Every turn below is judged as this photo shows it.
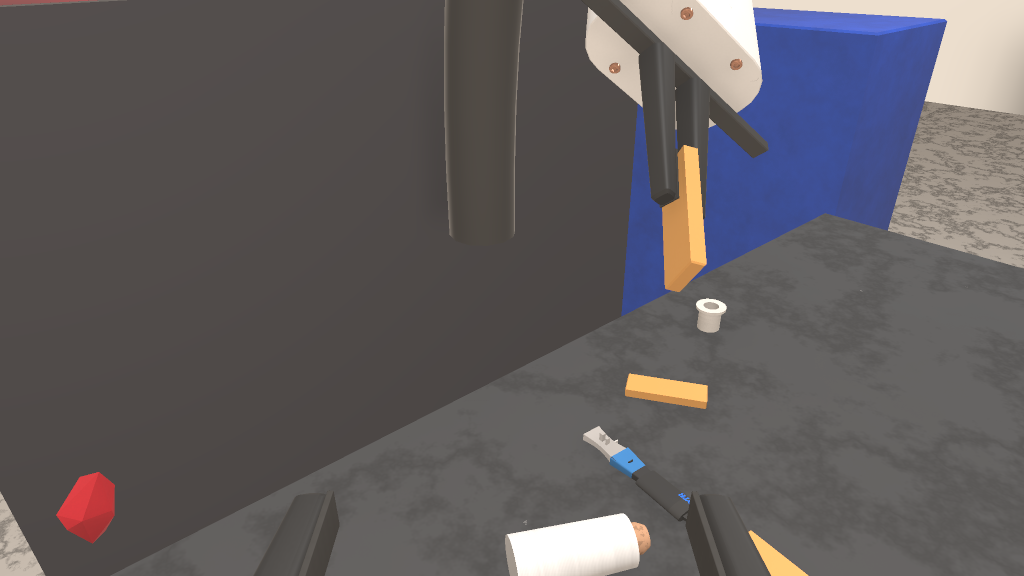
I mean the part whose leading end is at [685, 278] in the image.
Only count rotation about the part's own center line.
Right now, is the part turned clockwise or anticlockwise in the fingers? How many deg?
anticlockwise, 25.7 degrees
